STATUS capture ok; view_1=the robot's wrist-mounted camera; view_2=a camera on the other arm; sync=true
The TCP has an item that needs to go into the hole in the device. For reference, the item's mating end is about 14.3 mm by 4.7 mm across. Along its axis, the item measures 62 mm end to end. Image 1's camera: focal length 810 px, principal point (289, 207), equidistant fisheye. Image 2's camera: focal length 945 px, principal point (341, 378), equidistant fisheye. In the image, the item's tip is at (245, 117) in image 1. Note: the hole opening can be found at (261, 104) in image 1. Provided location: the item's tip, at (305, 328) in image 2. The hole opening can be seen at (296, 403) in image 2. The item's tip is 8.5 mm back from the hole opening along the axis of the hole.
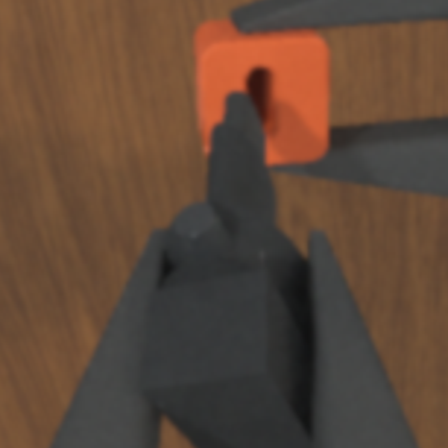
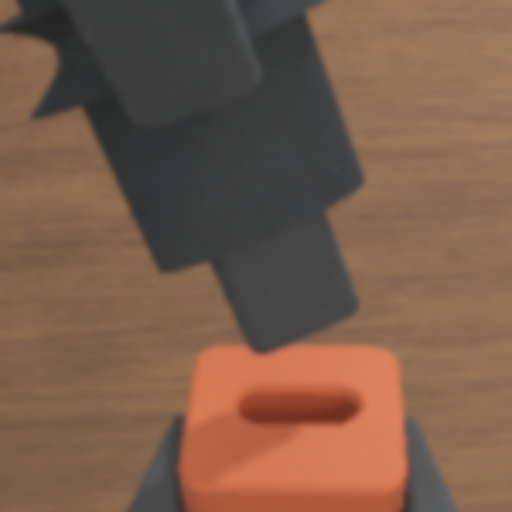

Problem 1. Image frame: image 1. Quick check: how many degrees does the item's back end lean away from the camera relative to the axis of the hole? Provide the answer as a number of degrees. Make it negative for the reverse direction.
16
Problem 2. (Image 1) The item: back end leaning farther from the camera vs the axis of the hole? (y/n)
yes
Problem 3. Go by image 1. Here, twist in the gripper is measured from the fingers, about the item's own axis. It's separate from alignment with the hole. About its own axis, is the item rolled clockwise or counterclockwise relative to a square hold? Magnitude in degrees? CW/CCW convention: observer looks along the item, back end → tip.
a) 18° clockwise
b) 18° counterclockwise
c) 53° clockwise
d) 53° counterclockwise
b
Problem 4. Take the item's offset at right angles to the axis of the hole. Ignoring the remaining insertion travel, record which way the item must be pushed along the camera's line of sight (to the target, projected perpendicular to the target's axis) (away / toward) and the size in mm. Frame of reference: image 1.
Away, 2.3 mm
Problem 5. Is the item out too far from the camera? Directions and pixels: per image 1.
No
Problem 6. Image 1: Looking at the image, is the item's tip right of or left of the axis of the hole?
left
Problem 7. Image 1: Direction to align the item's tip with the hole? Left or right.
right
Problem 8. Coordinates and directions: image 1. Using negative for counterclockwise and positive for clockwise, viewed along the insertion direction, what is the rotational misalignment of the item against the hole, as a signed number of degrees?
-18°
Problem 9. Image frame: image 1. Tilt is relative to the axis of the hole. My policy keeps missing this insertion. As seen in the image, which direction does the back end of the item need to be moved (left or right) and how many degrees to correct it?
Right, 15 degrees
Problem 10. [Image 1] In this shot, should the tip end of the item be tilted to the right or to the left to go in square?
It should be tilted to the left.
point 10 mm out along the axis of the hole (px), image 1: (270, 124)
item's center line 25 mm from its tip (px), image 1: (243, 222)
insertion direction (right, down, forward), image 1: [-0.19, -0.47, 0.86]
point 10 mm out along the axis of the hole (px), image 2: (295, 342)
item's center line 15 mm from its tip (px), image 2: (260, 219)
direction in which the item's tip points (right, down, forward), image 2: [0.32, 0.78, 0.54]
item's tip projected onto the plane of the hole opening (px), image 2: (305, 380)
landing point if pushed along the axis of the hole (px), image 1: (239, 101)
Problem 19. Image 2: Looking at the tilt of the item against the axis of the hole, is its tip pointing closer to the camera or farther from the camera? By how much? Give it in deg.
10° closer
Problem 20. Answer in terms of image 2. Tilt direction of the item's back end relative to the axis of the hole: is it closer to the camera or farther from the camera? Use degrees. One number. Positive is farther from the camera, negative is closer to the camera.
10
